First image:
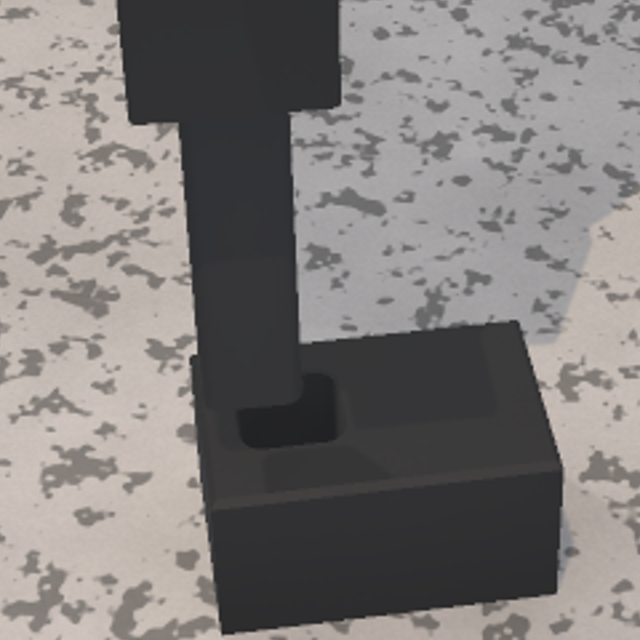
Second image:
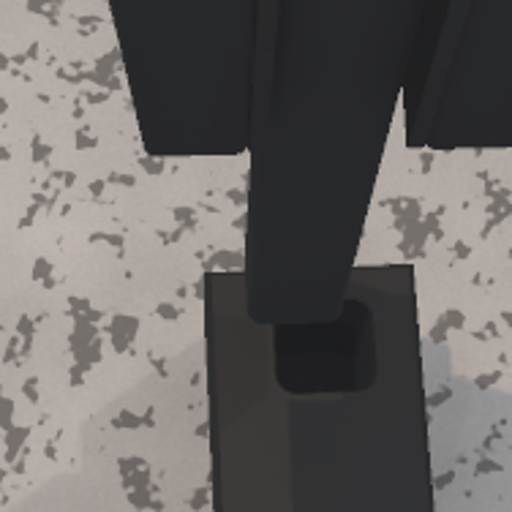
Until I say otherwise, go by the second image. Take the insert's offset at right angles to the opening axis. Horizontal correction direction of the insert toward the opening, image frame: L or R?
R
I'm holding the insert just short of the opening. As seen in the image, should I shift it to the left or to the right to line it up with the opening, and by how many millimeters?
To the right, 6 mm
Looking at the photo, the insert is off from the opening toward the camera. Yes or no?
No
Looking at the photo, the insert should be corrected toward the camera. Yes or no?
Yes
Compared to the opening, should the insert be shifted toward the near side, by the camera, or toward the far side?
Toward the near side, 4 mm.
